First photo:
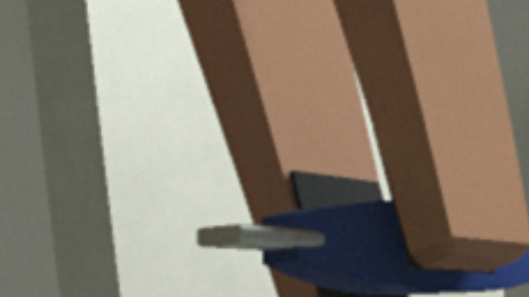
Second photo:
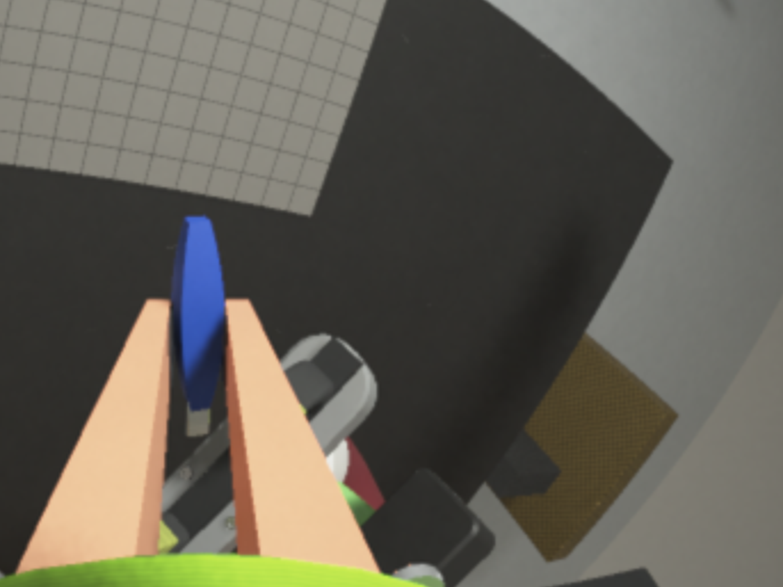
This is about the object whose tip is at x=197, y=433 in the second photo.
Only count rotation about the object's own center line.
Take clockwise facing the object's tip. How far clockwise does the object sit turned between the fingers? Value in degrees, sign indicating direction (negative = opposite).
+16
